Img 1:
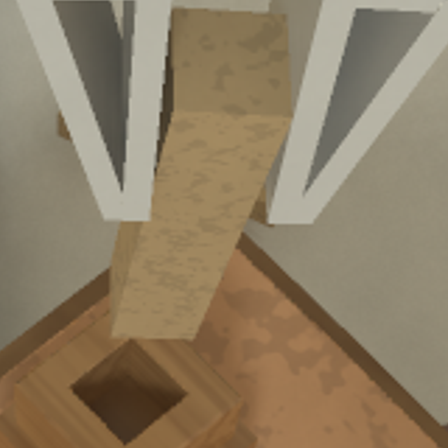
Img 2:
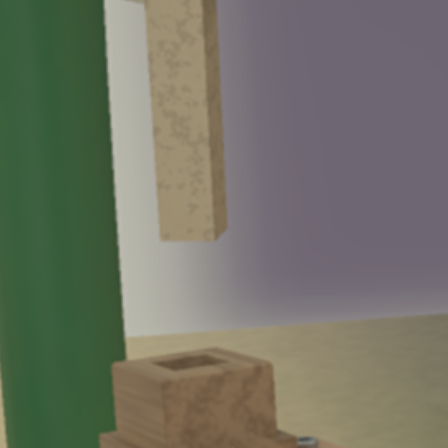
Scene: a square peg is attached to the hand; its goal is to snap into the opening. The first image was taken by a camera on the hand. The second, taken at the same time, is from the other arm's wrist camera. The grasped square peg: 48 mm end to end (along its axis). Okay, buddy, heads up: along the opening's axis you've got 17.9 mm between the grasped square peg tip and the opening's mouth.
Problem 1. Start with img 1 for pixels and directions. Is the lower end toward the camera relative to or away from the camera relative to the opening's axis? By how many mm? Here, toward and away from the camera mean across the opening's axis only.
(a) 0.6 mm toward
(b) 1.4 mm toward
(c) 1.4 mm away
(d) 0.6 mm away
c

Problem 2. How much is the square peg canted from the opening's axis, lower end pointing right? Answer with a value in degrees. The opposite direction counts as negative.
-4

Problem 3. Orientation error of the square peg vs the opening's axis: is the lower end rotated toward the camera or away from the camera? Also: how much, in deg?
away, 8 degrees

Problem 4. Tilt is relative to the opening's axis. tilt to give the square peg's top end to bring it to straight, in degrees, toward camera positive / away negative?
-8°

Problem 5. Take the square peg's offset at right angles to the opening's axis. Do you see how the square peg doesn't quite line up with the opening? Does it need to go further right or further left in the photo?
It needs to go further left.

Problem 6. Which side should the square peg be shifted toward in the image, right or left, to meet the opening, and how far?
Left, 1.4 mm
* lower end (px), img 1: (152, 299)
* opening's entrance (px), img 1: (128, 389)
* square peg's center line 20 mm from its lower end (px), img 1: (178, 219)
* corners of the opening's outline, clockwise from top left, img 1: (68, 385), (131, 336), (188, 393), (125, 444)
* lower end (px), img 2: (194, 234)
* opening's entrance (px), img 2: (190, 361)
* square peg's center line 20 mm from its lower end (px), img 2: (186, 92)
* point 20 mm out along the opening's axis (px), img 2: (180, 221)
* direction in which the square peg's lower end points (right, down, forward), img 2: [0.05, 0.96, 0.29]
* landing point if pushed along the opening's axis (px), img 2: (203, 359)
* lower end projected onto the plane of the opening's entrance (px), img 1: (143, 378)
